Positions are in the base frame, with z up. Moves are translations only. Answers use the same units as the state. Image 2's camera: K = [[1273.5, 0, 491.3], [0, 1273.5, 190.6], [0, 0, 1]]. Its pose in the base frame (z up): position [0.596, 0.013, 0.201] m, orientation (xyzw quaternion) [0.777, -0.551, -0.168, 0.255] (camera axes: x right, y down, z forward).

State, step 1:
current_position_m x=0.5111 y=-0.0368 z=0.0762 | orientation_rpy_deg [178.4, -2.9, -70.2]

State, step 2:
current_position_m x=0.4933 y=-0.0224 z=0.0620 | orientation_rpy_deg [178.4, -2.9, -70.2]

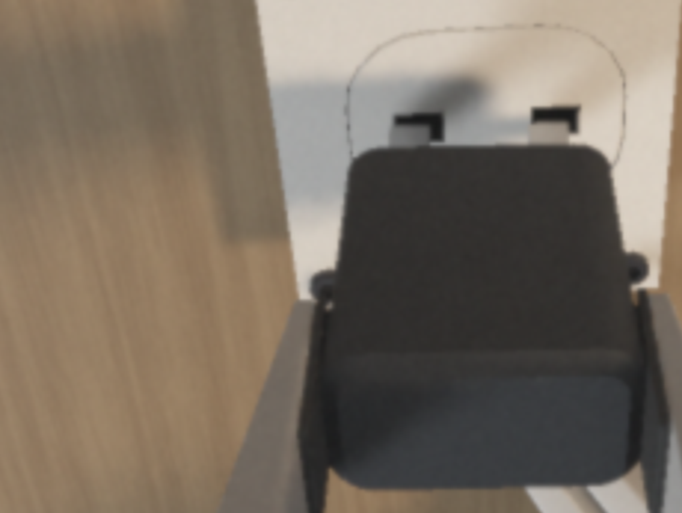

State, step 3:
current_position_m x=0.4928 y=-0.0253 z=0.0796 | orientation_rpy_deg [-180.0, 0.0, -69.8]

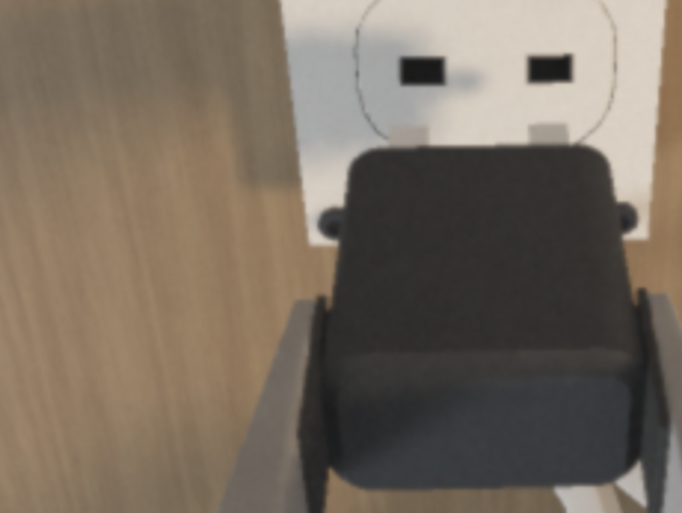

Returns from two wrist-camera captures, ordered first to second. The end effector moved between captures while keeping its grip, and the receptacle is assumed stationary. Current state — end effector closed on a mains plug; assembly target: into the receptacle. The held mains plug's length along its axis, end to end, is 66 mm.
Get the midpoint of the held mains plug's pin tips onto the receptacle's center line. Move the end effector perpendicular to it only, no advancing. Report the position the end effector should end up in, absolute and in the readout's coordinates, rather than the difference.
x=0.4937 y=-0.0266 z=0.0796
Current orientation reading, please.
[-180.0, 0.0, -69.8]
